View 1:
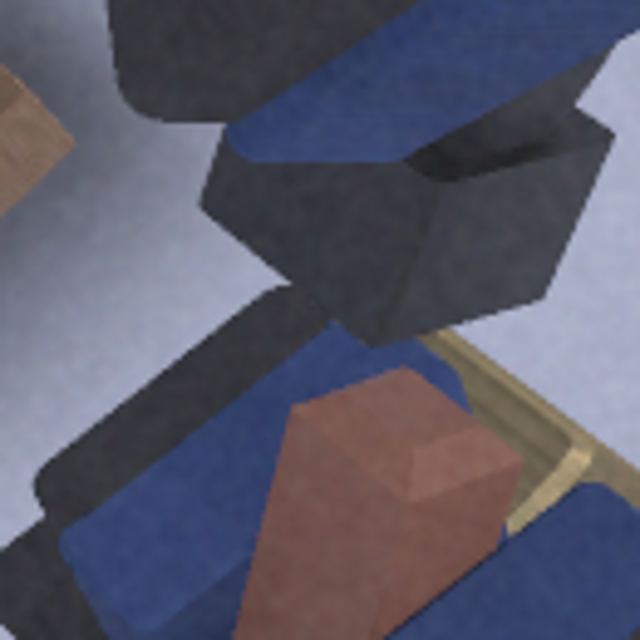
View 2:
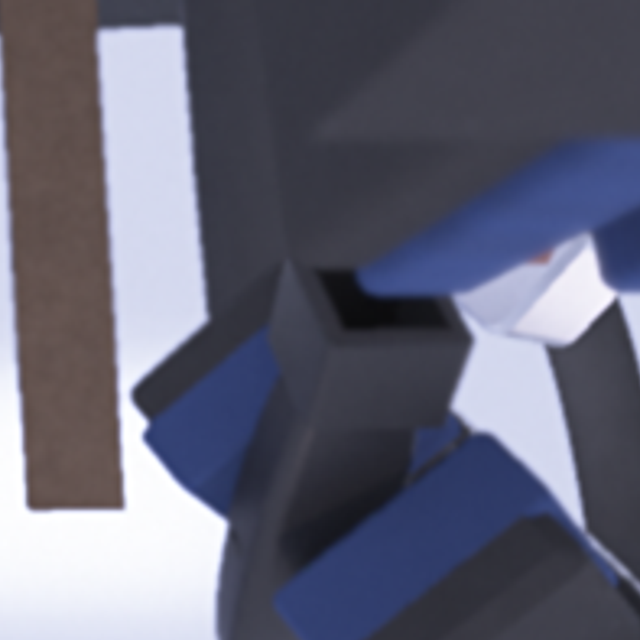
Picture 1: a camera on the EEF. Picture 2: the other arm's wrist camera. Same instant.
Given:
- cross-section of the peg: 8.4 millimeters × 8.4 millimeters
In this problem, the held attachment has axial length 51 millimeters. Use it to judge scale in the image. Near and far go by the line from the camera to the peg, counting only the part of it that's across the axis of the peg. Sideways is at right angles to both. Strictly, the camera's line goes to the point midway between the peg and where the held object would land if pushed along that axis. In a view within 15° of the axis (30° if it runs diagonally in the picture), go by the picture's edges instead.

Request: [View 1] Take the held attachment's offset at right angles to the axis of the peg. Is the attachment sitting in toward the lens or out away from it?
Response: in

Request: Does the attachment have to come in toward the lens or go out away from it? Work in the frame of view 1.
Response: out

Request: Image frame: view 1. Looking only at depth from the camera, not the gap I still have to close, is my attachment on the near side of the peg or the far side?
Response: It's on the near side.

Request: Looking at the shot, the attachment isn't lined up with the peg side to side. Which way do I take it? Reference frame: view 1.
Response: Right

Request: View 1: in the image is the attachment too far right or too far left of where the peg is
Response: too far left

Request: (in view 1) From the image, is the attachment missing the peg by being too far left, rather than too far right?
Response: Yes

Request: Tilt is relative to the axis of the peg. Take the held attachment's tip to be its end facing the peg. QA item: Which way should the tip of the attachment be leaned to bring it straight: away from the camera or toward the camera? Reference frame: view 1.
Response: The tip should be leaned 3° away from the camera.

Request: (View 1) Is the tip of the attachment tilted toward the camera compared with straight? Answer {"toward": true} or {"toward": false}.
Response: {"toward": true}

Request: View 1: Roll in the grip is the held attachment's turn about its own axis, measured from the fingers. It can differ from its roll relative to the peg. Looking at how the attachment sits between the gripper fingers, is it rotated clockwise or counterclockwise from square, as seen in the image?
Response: Counterclockwise

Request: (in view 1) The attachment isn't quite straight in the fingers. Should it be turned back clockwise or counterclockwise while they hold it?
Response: It should be turned back clockwise, 23 degrees.

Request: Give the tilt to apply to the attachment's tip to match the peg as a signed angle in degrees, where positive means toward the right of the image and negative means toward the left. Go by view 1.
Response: +5°

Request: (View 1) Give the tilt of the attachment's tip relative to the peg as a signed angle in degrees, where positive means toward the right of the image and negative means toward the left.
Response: -5°

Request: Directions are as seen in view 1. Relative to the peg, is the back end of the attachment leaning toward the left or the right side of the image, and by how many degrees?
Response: Toward the right side, 5 degrees
